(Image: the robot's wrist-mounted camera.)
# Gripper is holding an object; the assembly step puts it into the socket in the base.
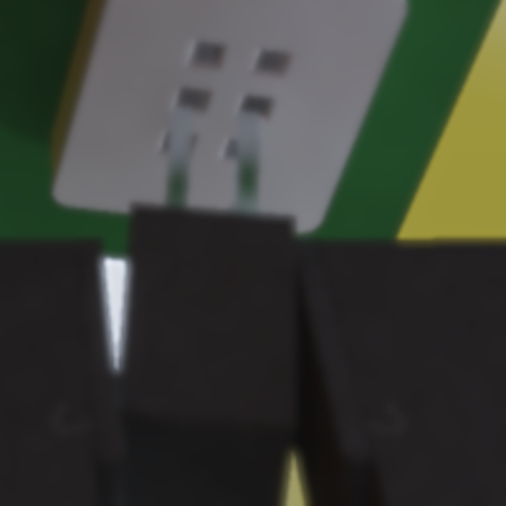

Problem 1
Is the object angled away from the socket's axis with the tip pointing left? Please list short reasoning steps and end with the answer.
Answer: Tip at (211, 164)
20 mm back along its center line: (198, 475)
If it were straight, that would be at (247, 488)
The difference has a component of 47.2 px left
At about 21.73 px/mm, that's 47.2 / 21.73 = 2.2 mm
Its tail end leans asin(2.2 / 20) = 6° that way, so its tip points right
Final answer: No
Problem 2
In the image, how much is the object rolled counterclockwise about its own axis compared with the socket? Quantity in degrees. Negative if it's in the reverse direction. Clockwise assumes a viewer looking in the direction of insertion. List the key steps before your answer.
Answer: Across its tip, its midline runs from (168, 160) to (254, 167)
Matched to the socket, that would run from (169, 155) to (253, 172)
So it's rolled about 10° counterclockwise
Final answer: 10
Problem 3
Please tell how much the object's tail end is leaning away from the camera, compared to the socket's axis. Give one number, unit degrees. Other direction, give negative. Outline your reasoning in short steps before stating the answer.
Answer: If it were straight, the object would be seen about 48° from end-on
It's seen about 45° from end-on
Its tail end leans 48 - 45 = 3° closer to the camera, so its tip points farther from the camera
Final answer: -3
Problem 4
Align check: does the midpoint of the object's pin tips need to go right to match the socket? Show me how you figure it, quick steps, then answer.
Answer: Tip at (211, 164), socket at (223, 104)
Gap along the axis ≈ 3.3 mm
Pushed straight in, it lands at (206, 118)
Its miss has a component of 18.5 px left
Scale that way ≈ 18.56 px/mm
Offset = 18.5 / 18.56 = 1.0 mm
Final answer: Yes
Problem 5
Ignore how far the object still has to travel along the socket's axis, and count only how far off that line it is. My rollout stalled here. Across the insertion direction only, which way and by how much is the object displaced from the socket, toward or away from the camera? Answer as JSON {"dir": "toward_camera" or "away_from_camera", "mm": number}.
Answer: {"dir": "away_from_camera", "mm": 0.9}
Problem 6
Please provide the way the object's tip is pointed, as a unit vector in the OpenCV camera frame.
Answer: [0.13, -0.60, 0.79]
